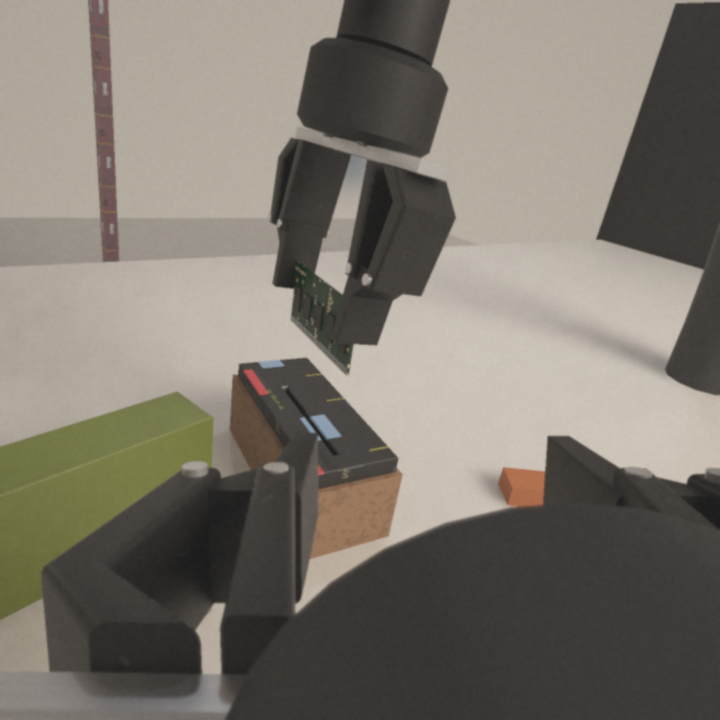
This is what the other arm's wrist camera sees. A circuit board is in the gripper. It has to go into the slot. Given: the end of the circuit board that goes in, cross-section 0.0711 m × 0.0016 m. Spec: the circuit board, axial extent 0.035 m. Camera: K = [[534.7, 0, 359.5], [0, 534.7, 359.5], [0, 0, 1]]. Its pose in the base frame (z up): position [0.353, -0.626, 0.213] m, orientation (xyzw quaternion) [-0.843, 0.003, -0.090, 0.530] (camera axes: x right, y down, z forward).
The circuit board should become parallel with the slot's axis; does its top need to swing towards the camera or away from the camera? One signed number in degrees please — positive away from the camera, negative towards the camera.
0
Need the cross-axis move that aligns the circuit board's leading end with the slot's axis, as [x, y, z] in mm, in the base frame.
[0.1, -0.5, 0.0]
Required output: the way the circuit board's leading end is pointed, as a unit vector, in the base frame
[0.00, -0.01, -1.00]
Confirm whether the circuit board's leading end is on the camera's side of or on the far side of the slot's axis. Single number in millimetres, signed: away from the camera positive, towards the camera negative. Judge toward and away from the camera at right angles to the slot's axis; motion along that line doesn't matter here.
1
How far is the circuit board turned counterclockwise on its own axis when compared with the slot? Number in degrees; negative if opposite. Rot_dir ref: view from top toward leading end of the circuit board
0
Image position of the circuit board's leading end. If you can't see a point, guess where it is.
[316, 345]
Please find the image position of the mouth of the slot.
[308, 417]
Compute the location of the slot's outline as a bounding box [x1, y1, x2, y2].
[282, 387, 338, 454]
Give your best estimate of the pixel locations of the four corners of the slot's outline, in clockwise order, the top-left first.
[282, 387], [287, 387], [338, 453], [333, 454]
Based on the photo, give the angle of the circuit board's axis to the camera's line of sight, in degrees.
66°
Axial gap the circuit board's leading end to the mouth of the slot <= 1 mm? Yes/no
no
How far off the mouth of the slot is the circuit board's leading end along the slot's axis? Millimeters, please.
44 mm
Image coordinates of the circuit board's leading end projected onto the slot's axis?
[317, 346]
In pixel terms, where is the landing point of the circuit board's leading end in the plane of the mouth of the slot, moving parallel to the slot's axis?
[307, 417]
